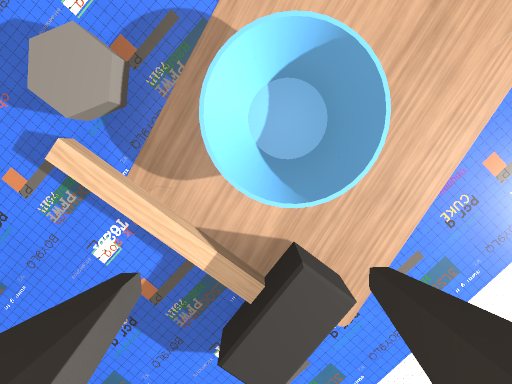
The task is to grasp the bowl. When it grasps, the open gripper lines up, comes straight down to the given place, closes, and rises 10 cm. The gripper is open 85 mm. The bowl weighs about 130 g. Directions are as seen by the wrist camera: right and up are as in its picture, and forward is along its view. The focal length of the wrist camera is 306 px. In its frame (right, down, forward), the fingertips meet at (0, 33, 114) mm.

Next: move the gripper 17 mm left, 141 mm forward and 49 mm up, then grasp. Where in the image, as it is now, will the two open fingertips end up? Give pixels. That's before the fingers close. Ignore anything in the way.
(184, 173) and (286, 170)

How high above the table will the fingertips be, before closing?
33 mm

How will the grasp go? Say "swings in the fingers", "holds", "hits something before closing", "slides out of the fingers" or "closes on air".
swings in the fingers

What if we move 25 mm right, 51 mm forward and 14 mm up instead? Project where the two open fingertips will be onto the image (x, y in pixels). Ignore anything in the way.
(222, 228) and (380, 225)

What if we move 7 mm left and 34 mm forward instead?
(152, 261) and (328, 257)

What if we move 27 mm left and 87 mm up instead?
(69, 46) and (297, 42)

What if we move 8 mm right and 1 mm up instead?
(163, 280) and (391, 275)

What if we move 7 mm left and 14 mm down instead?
(123, 318) and (351, 313)

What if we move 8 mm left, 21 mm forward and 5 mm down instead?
(142, 278) and (334, 274)

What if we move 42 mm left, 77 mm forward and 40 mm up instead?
(119, 182) and (256, 179)
